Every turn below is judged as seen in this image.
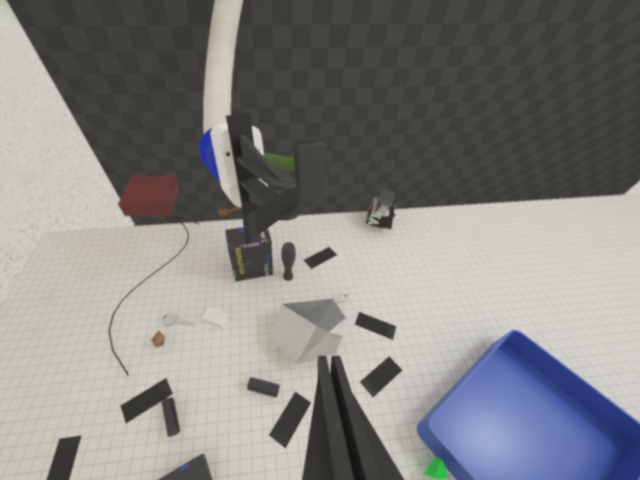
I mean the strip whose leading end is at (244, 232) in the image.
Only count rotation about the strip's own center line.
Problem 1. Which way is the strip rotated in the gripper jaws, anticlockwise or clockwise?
clockwise
